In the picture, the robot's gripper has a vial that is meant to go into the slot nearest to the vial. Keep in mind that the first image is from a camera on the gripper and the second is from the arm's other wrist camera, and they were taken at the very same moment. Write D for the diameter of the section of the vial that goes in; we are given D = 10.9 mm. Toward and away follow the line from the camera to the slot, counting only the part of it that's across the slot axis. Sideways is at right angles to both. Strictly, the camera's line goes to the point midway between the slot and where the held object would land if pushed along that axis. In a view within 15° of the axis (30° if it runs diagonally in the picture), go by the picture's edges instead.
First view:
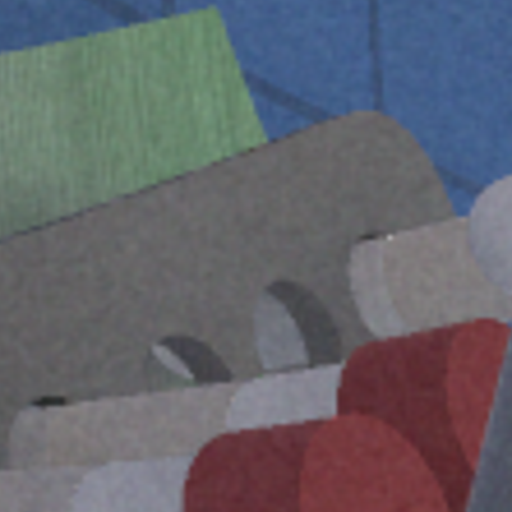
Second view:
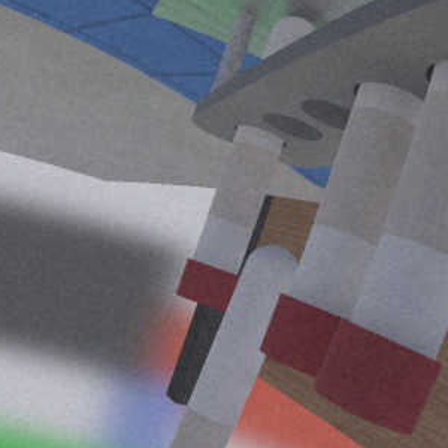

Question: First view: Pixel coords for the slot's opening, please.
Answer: [300, 344]
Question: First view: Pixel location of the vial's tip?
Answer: [480, 245]
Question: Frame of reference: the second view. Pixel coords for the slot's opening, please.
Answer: [292, 127]
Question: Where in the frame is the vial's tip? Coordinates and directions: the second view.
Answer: [281, 247]
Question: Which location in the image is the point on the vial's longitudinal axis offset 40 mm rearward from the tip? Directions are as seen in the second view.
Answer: [206, 426]
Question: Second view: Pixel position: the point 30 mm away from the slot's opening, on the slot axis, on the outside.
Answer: [245, 262]
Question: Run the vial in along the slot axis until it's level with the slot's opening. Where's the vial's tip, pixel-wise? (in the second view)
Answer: [319, 138]
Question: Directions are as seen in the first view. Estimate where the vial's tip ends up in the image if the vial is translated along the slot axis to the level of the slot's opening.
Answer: [266, 293]
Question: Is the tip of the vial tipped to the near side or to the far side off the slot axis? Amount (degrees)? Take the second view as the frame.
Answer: far side, 3 degrees
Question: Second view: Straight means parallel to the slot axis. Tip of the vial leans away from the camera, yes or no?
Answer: Yes
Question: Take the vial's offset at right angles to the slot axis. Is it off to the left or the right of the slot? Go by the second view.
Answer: right
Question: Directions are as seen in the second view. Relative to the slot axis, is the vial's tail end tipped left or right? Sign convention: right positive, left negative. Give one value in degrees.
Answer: -2
